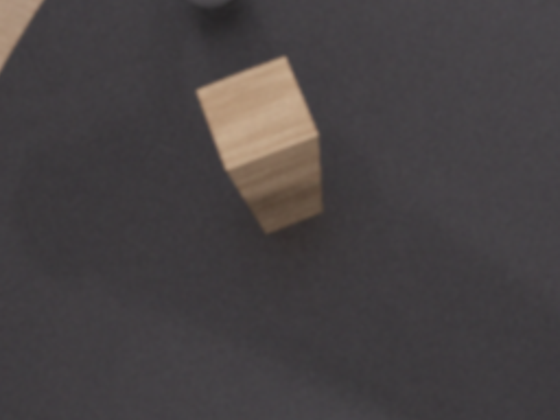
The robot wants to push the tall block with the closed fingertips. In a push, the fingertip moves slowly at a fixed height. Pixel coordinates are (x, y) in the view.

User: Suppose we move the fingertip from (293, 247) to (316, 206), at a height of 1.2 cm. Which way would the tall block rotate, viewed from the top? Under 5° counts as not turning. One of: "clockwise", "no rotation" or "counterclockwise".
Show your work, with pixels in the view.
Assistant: In the view, it goes mostly up.
The center of mass is at (273, 163). Projected to the push's height, it's at (282, 190).
The push's line passes right of the center of mass.
Pushing up, right of the center of mass, turns it counterclockwise.
Answer: counterclockwise
